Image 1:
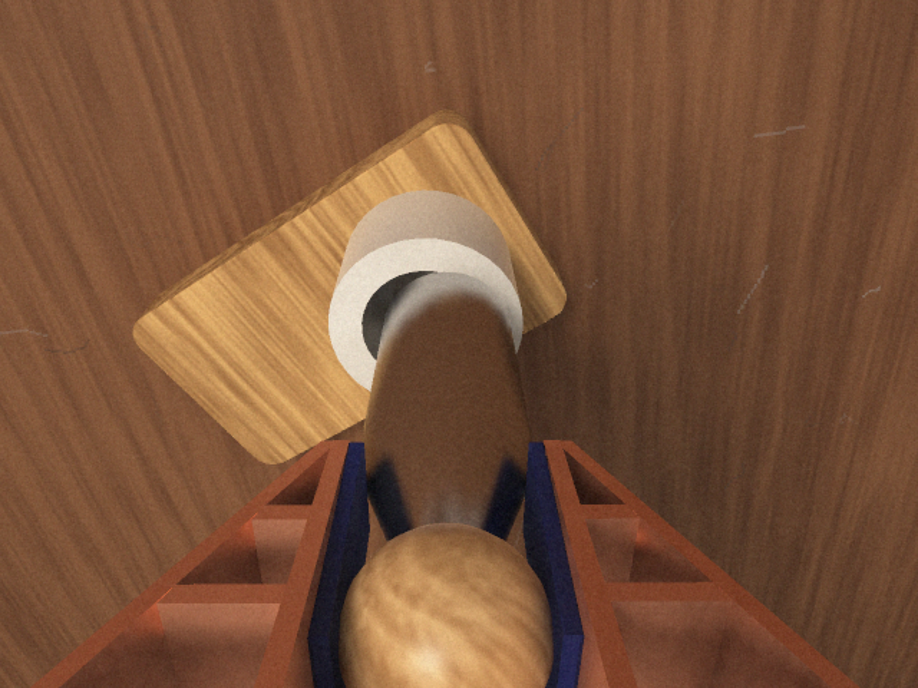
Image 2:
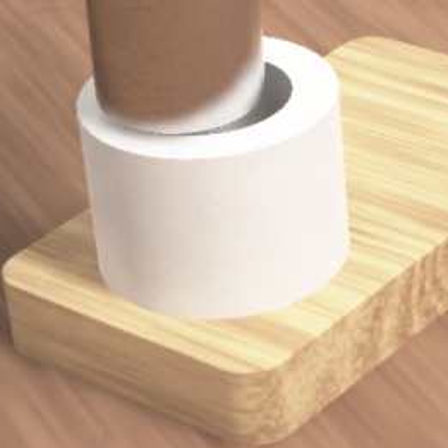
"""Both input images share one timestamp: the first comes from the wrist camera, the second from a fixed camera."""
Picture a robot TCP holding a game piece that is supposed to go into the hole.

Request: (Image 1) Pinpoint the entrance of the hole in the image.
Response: [426, 329]
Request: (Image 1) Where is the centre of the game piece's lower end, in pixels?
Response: [446, 330]
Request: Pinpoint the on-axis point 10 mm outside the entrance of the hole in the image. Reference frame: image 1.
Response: [425, 357]
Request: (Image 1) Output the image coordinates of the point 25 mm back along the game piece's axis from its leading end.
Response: [446, 401]
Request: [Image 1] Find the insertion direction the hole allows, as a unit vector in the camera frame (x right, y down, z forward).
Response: [-0.03, -0.52, 0.85]
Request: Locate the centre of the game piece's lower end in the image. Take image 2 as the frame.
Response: [180, 91]
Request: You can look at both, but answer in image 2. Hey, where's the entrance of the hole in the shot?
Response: [207, 93]
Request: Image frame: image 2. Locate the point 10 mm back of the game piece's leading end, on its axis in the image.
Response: [175, 28]
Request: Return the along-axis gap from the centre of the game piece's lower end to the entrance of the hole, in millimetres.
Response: 2
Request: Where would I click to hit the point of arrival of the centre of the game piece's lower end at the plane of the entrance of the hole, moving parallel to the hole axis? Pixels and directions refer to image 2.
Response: [181, 101]
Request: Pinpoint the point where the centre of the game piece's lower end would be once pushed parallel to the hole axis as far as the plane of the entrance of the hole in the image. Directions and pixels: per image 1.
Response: [446, 325]
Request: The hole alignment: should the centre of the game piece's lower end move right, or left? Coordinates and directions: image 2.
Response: Right
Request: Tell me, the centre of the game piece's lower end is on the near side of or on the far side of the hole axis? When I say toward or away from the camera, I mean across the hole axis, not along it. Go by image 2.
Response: Near side
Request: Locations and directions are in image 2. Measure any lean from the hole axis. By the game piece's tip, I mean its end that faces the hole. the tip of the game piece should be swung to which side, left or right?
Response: right
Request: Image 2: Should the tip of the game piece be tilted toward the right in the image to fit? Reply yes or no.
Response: yes
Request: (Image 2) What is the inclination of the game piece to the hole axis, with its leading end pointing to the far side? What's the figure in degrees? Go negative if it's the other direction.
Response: +3.6
